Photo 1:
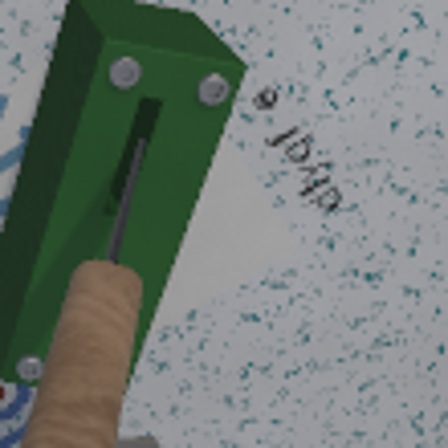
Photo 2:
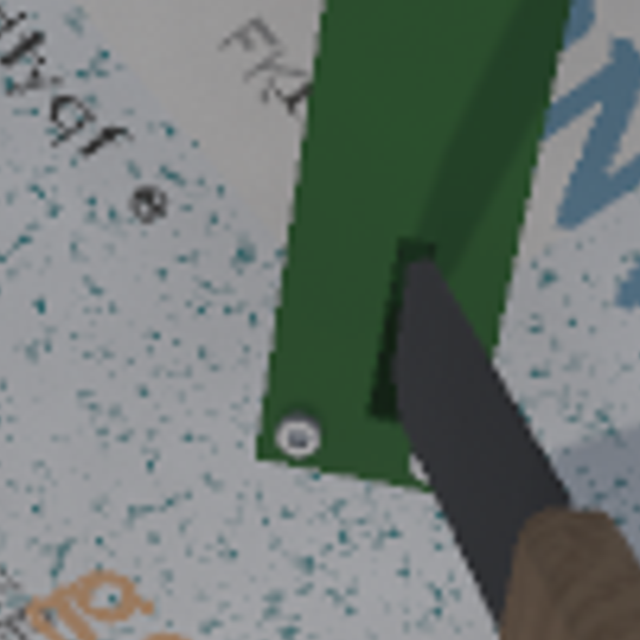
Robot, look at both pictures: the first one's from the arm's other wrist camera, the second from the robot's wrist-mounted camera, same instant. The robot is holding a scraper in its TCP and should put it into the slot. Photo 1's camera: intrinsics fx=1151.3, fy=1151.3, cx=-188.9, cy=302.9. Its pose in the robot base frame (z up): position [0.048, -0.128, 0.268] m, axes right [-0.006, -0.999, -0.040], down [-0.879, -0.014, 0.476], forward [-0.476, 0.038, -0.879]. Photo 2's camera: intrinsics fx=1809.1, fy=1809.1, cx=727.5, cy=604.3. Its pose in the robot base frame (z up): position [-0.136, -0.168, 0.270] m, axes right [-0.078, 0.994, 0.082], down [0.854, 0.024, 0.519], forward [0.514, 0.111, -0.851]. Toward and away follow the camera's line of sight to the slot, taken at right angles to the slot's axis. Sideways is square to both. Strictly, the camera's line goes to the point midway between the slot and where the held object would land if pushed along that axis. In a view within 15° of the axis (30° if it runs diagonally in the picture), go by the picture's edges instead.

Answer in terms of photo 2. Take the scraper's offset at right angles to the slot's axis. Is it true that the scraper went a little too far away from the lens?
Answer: No
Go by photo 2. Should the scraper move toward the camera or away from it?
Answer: away
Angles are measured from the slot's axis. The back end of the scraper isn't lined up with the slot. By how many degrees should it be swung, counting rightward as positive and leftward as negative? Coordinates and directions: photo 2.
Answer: -16.3°
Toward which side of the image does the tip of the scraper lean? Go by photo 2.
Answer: Left
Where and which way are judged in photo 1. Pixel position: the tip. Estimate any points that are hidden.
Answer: (130, 179)
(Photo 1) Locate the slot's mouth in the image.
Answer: (132, 159)
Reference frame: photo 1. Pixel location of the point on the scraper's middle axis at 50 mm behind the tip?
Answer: (106, 276)
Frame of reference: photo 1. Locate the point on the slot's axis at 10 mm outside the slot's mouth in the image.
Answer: (143, 177)
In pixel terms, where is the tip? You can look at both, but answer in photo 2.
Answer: (402, 317)
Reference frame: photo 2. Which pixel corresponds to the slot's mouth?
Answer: (400, 333)
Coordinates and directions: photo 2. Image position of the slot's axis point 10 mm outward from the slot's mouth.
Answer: (394, 363)
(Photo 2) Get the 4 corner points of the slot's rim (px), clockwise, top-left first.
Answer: (399, 237), (435, 245), (400, 423), (367, 416)
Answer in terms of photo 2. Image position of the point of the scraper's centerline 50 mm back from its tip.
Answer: (500, 505)
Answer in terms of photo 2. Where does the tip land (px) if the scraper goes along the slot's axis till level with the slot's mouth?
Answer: (404, 310)
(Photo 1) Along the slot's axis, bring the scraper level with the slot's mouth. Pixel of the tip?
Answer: (127, 174)
